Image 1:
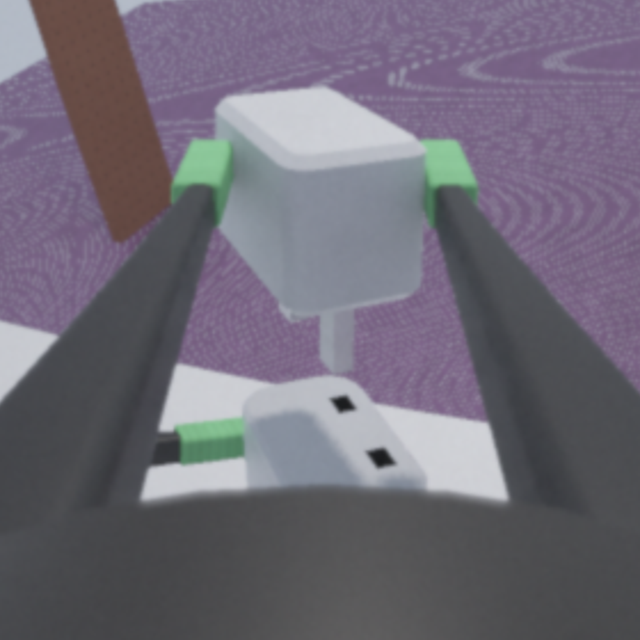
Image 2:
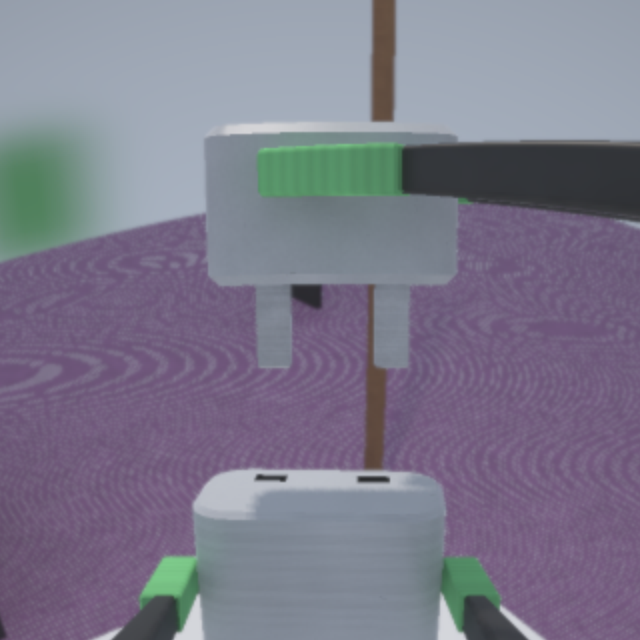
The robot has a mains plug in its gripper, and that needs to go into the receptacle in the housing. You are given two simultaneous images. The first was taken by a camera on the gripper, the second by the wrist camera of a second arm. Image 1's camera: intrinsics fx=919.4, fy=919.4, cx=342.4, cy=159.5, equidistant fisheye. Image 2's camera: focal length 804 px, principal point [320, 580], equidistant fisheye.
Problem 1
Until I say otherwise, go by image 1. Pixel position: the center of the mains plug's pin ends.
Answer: [313, 339]
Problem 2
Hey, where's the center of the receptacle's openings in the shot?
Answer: [361, 429]
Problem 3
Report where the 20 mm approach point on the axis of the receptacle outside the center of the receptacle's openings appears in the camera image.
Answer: [362, 350]
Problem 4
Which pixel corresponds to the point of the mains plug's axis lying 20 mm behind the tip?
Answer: [313, 246]
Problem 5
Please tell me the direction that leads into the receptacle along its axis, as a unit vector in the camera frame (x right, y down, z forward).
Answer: [-0.01, 0.95, 0.31]
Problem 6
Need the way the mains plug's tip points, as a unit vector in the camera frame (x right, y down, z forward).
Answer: [-0.01, 0.95, 0.31]
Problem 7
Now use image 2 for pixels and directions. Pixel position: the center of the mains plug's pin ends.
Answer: [333, 365]
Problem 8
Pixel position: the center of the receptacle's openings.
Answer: [321, 478]
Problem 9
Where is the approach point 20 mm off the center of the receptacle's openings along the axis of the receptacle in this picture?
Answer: [321, 387]
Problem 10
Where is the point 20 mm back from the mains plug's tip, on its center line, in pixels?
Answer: [332, 261]
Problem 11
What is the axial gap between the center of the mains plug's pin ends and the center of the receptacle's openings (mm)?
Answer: 26.7
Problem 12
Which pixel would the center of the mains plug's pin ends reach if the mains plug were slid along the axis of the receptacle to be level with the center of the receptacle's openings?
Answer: [333, 497]
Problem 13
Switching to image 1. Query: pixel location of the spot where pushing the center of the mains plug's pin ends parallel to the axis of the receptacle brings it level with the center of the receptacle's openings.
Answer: [314, 449]
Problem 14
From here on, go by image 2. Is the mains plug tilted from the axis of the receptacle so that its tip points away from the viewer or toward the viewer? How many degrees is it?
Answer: 0.0°
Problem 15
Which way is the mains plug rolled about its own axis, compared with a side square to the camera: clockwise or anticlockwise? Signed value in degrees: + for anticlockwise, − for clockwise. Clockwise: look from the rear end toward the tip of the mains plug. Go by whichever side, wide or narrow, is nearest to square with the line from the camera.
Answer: -0.5
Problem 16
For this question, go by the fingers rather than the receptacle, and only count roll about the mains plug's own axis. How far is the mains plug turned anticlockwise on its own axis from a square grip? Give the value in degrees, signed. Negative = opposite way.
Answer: 23.0
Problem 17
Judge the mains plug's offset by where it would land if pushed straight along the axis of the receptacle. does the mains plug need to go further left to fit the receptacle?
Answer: yes
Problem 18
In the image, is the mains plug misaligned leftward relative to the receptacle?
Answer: No
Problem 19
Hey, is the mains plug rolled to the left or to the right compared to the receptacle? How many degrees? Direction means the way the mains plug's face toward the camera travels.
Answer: 3.1° right
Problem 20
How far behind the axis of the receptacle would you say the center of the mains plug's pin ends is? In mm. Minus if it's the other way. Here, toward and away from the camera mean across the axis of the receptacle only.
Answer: -12.0
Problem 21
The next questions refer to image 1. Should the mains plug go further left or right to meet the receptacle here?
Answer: right
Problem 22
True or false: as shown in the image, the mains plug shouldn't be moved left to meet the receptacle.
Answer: True
